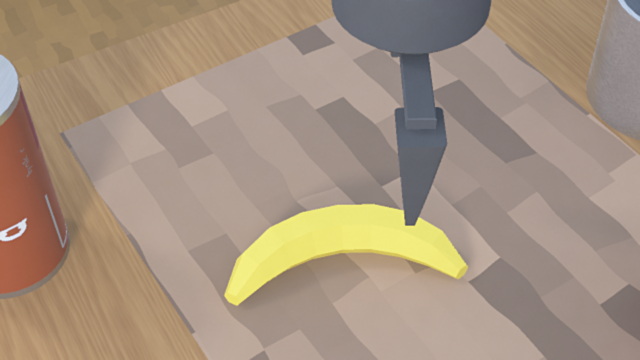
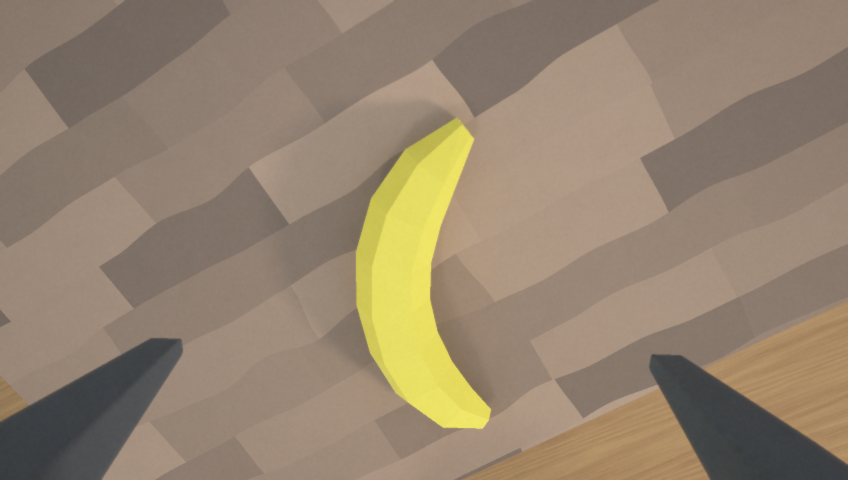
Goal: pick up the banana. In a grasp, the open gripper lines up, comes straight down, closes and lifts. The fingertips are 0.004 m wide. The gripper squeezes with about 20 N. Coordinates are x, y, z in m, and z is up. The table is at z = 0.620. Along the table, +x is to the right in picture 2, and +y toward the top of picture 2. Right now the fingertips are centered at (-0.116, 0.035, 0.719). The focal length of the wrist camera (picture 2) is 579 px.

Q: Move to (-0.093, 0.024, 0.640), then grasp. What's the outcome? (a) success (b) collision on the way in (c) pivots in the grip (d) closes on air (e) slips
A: e

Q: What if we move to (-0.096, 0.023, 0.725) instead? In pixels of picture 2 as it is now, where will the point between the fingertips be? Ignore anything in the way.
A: (503, 414)
